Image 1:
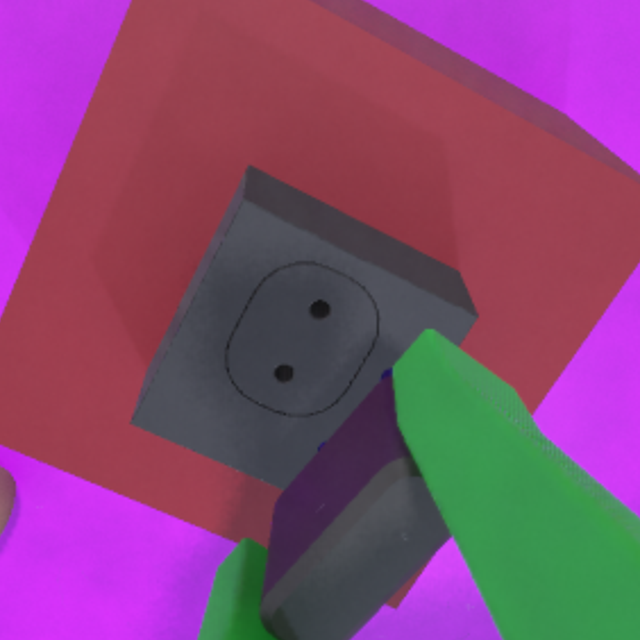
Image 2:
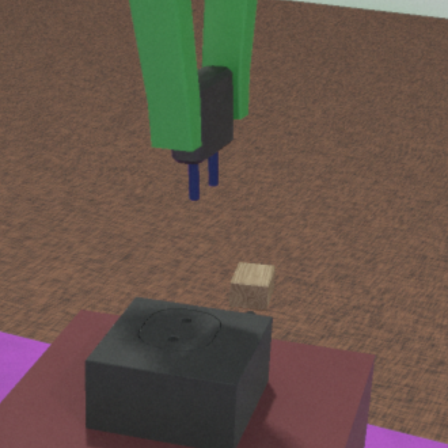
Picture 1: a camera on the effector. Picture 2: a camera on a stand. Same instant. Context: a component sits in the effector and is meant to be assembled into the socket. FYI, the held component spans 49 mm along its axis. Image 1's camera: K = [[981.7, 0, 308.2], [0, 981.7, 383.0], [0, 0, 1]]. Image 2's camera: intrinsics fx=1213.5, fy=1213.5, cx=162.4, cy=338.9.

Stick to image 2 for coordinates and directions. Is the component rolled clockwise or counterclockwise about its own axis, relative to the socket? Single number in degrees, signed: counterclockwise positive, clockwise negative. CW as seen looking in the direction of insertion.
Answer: -9
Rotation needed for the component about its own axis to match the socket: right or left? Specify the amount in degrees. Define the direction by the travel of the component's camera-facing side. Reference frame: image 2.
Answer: right, 9°
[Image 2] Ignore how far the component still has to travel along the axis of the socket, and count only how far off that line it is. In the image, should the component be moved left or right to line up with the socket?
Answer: Left
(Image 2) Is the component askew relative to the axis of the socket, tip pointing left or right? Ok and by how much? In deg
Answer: right, 3°
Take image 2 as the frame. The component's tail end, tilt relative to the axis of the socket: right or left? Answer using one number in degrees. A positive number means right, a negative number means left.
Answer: -3
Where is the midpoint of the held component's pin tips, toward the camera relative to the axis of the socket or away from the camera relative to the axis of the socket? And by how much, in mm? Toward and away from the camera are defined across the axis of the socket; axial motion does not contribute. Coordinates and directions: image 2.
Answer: away, 12.7 mm
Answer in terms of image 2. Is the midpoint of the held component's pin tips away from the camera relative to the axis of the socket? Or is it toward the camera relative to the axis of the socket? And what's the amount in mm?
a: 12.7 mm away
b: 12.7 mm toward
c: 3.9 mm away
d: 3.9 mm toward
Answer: a
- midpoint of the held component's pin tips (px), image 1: [360, 414]
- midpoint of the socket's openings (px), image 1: [301, 342]
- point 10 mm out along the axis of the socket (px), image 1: [301, 359]
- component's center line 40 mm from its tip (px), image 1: [361, 535]
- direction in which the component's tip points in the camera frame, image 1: [0.04, -0.42, 0.91]
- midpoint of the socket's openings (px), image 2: [179, 329]
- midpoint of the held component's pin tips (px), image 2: [204, 192]
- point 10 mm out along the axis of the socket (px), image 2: [180, 307]
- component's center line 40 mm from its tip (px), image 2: [202, 96]
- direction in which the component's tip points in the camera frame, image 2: [0.04, 0.90, 0.43]
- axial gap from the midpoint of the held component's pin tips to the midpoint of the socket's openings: 56.9 mm
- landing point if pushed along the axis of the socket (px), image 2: [199, 316]
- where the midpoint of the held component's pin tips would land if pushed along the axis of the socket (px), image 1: [346, 301]
